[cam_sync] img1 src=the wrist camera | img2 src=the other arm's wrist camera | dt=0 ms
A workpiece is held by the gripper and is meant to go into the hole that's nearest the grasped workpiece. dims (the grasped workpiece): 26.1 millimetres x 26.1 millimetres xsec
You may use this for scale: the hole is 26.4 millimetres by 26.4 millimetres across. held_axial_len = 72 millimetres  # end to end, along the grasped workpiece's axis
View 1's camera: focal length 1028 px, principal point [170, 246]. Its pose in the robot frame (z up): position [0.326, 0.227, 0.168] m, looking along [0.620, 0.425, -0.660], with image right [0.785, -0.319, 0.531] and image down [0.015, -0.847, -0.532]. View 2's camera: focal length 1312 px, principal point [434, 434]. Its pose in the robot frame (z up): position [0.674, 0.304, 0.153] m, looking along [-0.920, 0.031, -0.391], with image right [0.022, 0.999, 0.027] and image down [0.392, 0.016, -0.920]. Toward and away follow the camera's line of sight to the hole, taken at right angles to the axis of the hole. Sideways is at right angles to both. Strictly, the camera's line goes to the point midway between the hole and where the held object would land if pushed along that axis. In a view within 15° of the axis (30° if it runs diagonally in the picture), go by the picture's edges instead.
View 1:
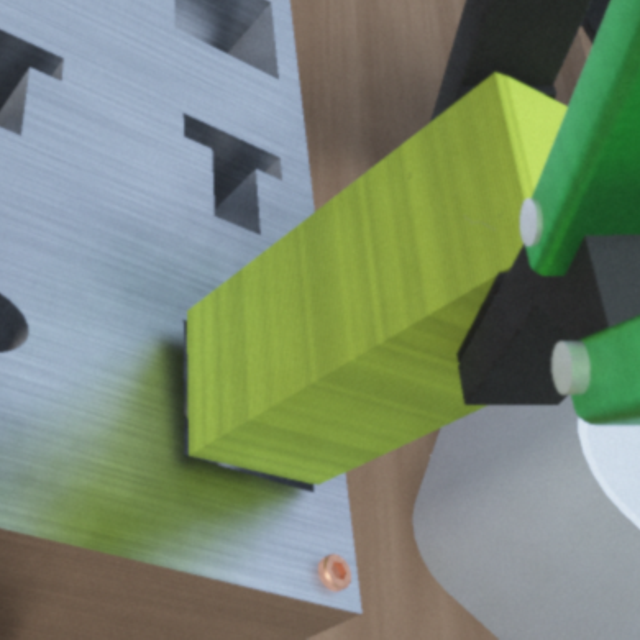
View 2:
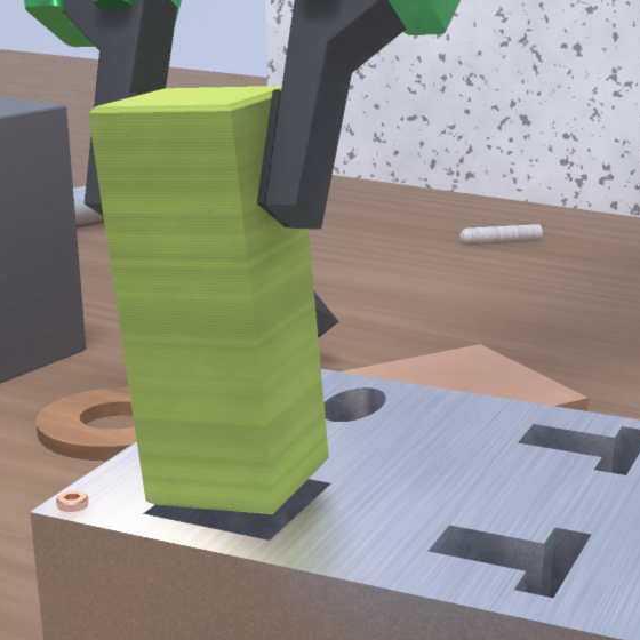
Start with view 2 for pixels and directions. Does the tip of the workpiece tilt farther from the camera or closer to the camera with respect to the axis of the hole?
Closer
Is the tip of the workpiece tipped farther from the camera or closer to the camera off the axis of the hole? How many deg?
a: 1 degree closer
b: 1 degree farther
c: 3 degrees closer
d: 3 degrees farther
c
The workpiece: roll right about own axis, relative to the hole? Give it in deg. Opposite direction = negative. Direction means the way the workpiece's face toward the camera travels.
+3
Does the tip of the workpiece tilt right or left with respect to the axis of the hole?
Right
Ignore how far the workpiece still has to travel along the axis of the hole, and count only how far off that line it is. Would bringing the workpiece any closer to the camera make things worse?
No
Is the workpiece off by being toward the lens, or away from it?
Away from the lens, 1.5 mm.
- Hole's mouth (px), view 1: [247, 404]
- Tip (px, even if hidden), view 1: [249, 399]
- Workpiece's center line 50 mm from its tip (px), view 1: [461, 269]
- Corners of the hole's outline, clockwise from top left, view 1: [183, 319], [302, 362], [314, 493], [184, 454]
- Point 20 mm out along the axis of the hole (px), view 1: [320, 351]
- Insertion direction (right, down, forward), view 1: [-0.53, 0.53, 0.66]
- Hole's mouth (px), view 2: [239, 498]
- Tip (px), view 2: [240, 483]
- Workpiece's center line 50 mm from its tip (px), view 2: [209, 224]
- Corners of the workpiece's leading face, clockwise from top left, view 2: [153, 504], [212, 455], [323, 463], [272, 514]
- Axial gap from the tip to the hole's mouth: 2.4 mm
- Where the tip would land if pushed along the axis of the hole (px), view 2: [241, 494]
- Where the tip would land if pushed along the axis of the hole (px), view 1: [241, 405]
